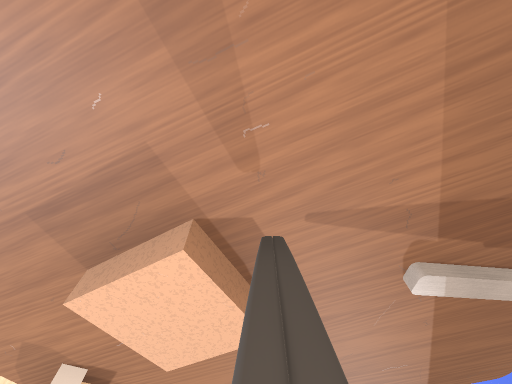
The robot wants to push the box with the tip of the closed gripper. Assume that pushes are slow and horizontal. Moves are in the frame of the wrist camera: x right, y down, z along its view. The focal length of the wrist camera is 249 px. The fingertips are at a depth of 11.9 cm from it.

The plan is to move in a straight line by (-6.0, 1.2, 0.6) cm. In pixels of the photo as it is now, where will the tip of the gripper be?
(152, 261)

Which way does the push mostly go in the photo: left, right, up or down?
left

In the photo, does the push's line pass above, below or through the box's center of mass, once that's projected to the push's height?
Above it

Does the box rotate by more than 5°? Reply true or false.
true

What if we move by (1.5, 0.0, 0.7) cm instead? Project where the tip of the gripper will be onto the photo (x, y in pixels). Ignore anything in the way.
(300, 236)
